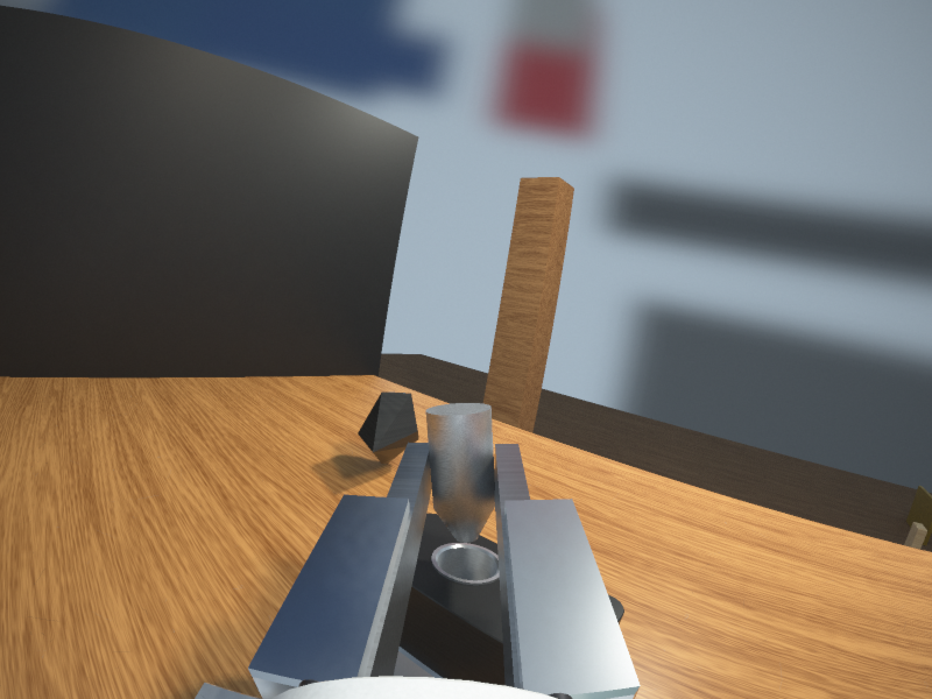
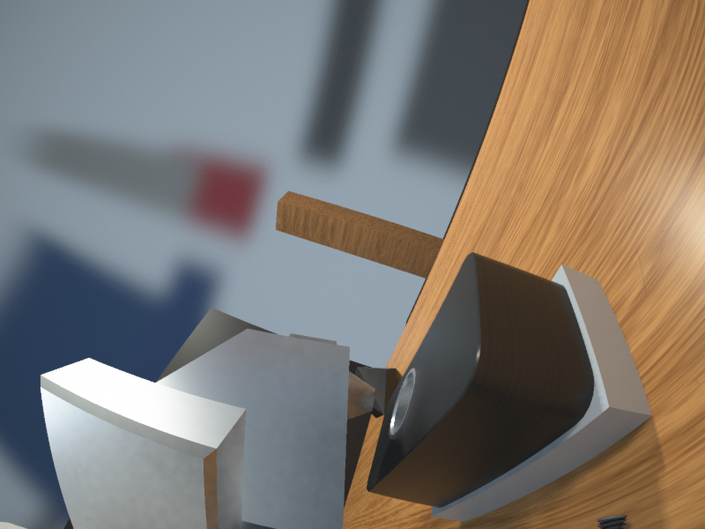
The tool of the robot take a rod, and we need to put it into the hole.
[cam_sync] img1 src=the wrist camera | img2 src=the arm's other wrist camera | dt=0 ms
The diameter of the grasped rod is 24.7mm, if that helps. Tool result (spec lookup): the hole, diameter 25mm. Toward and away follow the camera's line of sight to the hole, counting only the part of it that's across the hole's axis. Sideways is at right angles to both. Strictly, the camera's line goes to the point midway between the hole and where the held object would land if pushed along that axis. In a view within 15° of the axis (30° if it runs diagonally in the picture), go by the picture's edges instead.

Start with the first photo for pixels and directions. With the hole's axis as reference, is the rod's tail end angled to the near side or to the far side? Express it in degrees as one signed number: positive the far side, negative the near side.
2

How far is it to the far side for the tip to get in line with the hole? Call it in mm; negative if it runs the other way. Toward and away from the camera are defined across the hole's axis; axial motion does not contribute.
-0.8

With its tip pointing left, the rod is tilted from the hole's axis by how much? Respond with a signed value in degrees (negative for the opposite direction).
-13
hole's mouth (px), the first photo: (468, 561)
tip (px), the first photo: (466, 537)
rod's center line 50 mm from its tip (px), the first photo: (459, 418)
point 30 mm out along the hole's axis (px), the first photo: (480, 498)
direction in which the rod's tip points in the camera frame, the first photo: [0.06, 1.00, 0.06]
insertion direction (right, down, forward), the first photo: [-0.16, 0.98, 0.11]
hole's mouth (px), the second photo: (401, 403)
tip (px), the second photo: (373, 399)
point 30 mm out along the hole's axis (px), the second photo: (330, 380)
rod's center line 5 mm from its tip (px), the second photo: (361, 398)
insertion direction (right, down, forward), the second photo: [0.95, 0.31, -0.08]
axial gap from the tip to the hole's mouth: 11.1 mm
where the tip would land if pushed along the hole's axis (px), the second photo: (399, 407)
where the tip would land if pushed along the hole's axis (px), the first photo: (462, 559)

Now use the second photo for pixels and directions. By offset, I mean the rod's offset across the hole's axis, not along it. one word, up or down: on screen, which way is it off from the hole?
down

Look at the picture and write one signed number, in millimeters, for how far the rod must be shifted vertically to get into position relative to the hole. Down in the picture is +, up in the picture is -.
-1.9 mm
